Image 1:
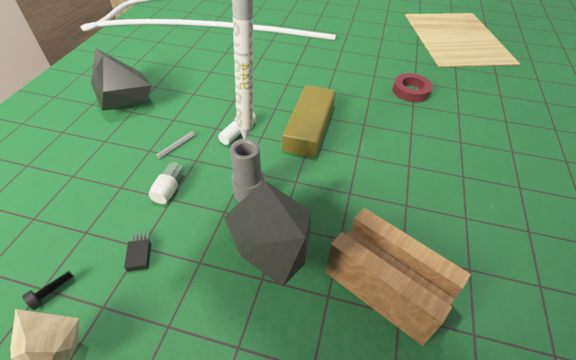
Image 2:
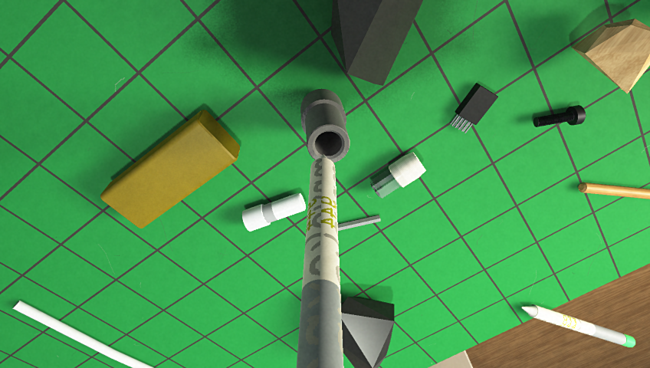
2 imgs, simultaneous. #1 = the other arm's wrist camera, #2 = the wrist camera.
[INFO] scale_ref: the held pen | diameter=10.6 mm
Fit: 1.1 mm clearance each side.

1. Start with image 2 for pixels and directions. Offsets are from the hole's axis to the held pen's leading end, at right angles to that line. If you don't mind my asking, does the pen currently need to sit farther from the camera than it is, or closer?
closer
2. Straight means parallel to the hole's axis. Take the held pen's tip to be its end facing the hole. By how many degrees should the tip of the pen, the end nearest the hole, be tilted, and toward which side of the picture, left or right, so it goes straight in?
4.6° to the left
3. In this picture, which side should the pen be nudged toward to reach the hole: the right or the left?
It should be nudged toward the right.
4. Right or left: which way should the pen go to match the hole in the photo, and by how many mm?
Right, 3.3 mm
